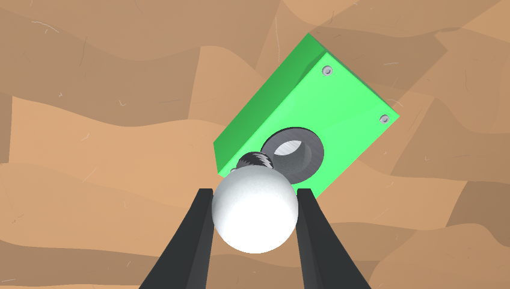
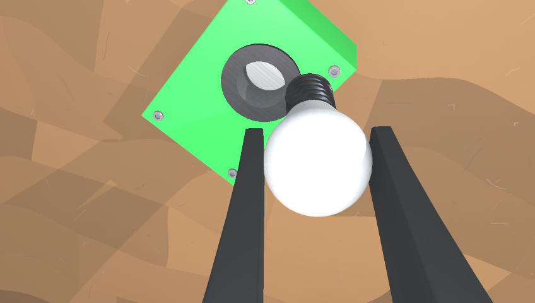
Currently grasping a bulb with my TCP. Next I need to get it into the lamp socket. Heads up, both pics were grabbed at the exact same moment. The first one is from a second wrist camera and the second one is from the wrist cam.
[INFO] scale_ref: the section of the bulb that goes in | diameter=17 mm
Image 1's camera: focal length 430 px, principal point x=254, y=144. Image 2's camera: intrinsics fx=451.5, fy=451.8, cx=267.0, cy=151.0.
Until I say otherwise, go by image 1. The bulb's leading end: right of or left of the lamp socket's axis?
left

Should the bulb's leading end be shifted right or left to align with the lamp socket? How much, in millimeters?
17 mm right

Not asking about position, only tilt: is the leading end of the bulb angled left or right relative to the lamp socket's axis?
right

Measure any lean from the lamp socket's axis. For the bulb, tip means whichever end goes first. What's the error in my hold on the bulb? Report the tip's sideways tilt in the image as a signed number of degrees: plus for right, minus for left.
5°

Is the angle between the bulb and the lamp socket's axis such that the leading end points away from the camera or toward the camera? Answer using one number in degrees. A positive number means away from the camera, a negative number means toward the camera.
12

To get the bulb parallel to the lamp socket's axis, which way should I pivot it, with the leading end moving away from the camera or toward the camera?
toward
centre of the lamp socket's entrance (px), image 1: x=292, y=157
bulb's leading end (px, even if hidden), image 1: x=255, y=168
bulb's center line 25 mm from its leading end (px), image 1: x=255, y=194
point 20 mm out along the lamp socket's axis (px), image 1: x=303, y=182
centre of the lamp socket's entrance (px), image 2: x=260, y=85
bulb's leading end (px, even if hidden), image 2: x=308, y=92
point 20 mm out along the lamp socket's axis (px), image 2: x=249, y=108
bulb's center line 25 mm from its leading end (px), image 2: x=314, y=137
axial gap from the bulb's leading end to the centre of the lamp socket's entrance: 5 mm
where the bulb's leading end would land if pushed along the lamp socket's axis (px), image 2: x=310, y=86
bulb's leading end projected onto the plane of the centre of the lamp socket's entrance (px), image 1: x=253, y=161

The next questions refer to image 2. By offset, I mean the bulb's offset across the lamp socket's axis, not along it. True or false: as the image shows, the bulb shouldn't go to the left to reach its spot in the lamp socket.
False

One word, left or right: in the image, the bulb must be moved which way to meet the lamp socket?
left
